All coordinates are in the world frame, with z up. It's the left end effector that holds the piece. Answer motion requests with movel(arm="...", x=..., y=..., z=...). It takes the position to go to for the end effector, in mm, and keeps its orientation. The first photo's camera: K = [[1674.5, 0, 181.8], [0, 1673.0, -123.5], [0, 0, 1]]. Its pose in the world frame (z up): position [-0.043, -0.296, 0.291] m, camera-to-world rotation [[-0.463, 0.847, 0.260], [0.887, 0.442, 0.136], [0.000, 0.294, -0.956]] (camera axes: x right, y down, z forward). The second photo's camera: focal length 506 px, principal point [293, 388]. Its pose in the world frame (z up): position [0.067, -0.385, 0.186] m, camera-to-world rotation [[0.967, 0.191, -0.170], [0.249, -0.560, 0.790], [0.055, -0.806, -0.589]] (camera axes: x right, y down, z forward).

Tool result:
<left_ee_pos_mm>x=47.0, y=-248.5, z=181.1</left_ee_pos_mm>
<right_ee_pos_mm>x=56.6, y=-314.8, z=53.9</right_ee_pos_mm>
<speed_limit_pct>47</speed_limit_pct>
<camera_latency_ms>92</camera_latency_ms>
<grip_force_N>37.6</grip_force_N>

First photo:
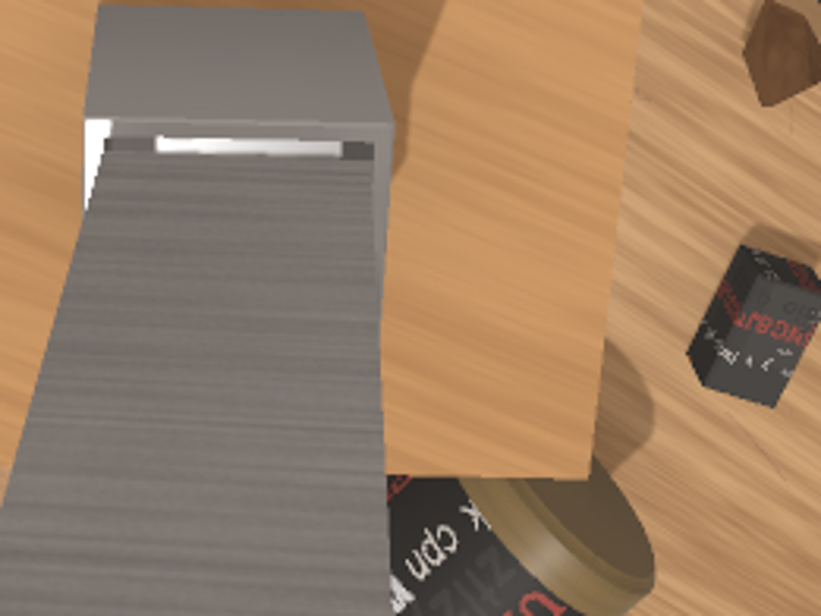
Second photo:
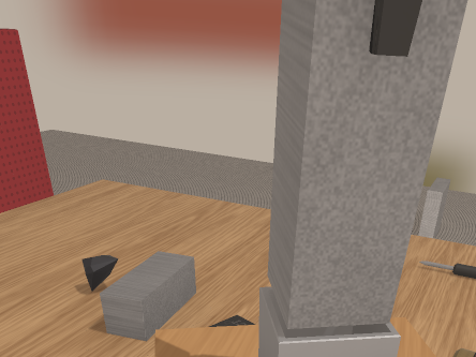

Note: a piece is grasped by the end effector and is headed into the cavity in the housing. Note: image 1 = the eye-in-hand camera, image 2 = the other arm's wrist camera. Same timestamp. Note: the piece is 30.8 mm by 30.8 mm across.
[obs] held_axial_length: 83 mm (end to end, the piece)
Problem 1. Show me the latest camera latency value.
92 ms
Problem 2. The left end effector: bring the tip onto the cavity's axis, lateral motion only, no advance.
movel(arm="left", x=47.4, y=-248.3, z=181.1)
